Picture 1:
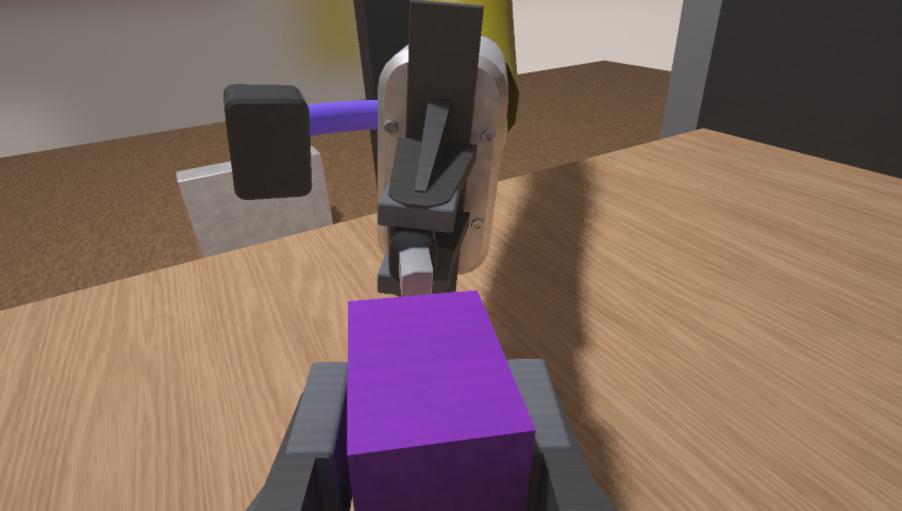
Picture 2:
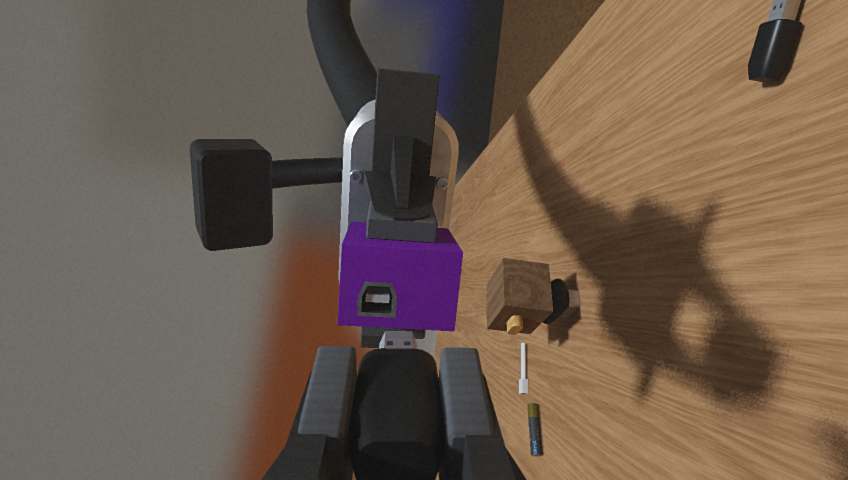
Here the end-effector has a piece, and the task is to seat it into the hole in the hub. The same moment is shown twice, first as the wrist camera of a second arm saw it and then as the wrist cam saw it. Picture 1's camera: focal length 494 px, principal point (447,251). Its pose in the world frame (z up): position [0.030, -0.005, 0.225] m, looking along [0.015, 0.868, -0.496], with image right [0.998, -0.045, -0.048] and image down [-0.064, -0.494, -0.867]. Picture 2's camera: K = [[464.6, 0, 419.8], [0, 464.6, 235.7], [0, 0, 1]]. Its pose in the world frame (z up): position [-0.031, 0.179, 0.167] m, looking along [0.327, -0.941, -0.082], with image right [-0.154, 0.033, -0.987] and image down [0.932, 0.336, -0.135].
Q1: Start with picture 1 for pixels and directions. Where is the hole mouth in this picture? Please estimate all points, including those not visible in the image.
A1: (432,340)
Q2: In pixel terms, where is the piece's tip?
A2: (416,285)
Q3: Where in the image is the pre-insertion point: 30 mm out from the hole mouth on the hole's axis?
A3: (414,261)
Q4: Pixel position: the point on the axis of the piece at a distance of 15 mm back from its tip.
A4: (412,254)
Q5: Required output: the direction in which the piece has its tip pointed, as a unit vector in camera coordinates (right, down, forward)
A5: [0.13, 0.49, -0.86]
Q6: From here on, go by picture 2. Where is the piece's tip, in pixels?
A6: (398,346)
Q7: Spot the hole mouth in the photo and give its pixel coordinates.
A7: (377,299)
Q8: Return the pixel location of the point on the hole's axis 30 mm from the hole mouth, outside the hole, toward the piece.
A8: (374,350)
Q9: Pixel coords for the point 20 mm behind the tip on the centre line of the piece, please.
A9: (397,402)
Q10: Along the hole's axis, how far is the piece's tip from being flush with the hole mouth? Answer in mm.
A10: 27.2 mm
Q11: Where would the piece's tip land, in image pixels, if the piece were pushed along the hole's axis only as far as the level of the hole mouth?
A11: (396,301)
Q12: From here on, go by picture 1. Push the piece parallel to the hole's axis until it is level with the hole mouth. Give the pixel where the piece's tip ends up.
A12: (433,361)
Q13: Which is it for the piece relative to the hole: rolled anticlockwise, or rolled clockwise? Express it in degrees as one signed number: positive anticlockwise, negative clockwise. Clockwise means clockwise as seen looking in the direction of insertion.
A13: 3
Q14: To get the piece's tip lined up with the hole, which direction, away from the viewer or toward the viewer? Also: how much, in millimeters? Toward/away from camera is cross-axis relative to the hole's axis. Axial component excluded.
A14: 5.0 mm toward
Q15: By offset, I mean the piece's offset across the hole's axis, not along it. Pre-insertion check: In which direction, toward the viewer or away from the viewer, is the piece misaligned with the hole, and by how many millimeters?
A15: Away from the viewer, 5.0 mm
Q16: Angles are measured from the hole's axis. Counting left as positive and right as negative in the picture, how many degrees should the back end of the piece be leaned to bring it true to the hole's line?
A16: 2°
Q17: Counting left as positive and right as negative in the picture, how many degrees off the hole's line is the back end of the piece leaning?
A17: -2°
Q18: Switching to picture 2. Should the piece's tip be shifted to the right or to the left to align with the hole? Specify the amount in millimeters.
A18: 5.0 mm left
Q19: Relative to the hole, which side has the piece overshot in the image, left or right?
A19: Right
